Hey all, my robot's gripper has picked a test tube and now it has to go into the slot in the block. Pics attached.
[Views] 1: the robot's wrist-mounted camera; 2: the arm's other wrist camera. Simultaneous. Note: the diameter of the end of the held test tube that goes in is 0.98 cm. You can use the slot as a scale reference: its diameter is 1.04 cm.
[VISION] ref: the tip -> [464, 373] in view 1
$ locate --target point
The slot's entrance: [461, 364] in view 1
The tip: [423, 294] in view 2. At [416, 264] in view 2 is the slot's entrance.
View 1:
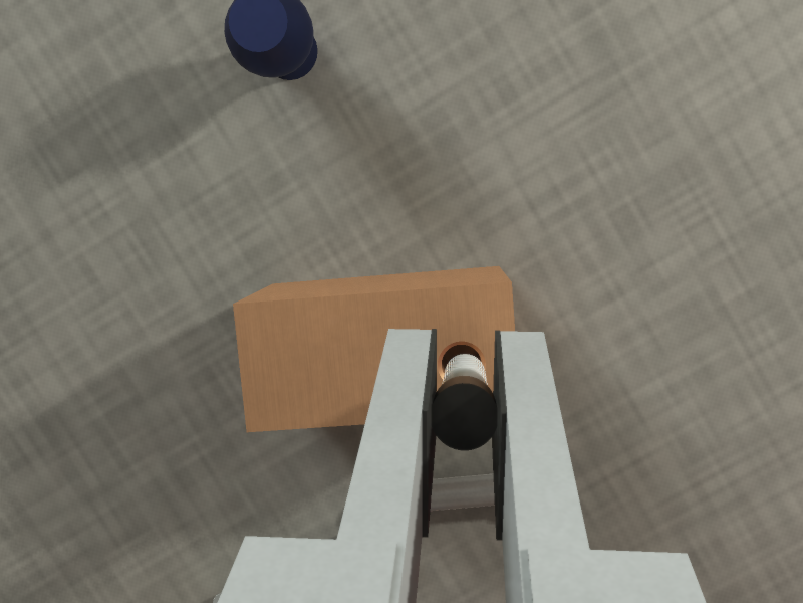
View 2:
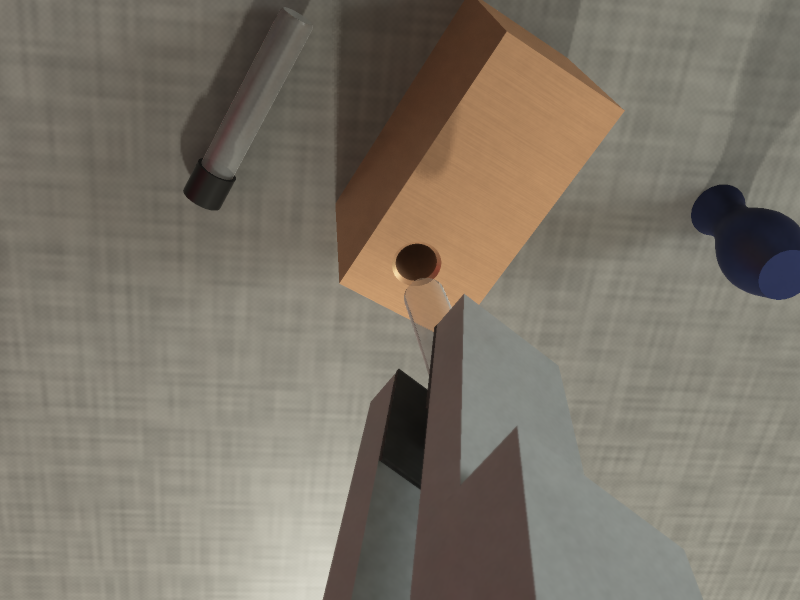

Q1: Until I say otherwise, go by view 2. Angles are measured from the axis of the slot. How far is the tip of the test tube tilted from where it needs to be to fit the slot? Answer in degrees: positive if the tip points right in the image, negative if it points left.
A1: -4°
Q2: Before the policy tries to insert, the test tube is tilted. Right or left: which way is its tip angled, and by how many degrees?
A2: Left, 4 degrees
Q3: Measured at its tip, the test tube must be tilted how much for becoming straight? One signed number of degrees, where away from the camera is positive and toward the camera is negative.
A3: +2°
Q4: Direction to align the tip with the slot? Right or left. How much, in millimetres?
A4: 0.0 mm
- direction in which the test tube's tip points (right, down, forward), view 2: [-0.16, -0.50, 0.85]
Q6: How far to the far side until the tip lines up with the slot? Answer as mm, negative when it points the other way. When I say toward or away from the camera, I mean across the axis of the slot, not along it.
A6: -0.9
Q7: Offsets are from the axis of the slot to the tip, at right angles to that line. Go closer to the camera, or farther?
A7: Closer.
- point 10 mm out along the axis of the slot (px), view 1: [462, 372]
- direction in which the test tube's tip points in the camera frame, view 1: [0.08, -0.04, 1.00]
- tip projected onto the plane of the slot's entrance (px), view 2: [417, 267]
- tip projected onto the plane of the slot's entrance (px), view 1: [463, 362]
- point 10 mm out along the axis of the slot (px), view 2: [420, 282]
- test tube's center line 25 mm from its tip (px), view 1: [464, 388]
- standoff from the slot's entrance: 14.2 mm
